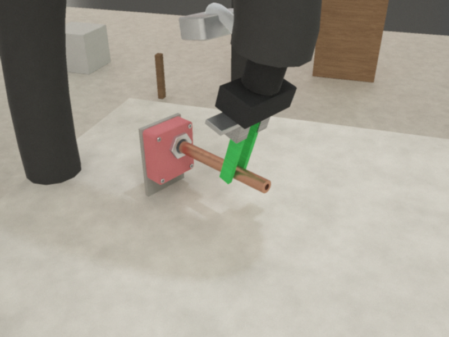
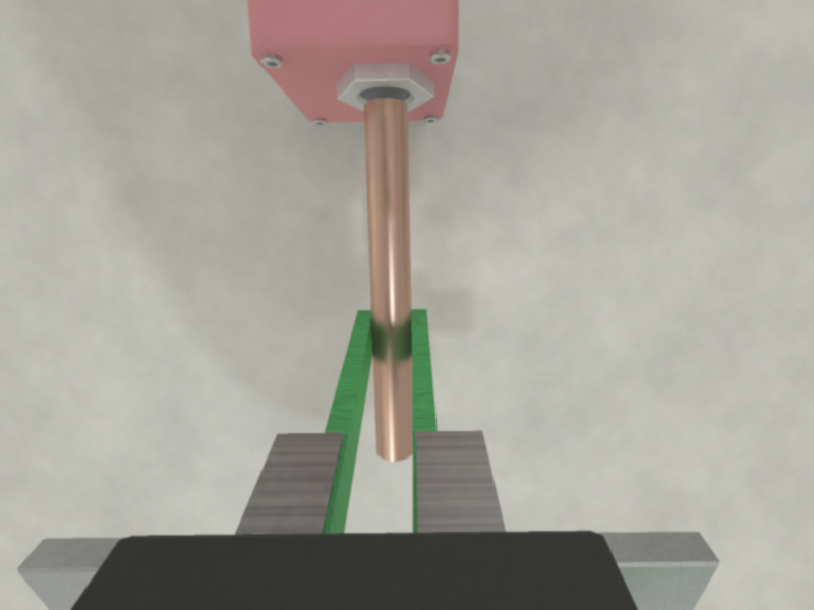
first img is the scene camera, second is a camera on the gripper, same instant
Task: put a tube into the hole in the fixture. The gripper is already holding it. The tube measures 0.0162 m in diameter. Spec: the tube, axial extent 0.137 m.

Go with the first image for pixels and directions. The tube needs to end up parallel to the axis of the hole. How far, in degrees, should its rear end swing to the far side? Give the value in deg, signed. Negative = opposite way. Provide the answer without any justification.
0
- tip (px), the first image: [183, 147]
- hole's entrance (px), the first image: [182, 146]
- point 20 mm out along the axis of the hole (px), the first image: [192, 151]
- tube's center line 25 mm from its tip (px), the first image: [197, 153]
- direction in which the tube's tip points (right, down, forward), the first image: [-0.74, -0.36, 0.58]
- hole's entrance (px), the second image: [385, 98]
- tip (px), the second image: [385, 106]
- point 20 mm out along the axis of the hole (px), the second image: [387, 155]
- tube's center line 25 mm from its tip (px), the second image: [387, 177]
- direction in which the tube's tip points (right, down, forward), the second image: [-0.02, -0.99, -0.16]
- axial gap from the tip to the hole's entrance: 2.7 mm
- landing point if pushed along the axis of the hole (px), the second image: [385, 98]
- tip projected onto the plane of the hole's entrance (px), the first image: [182, 146]
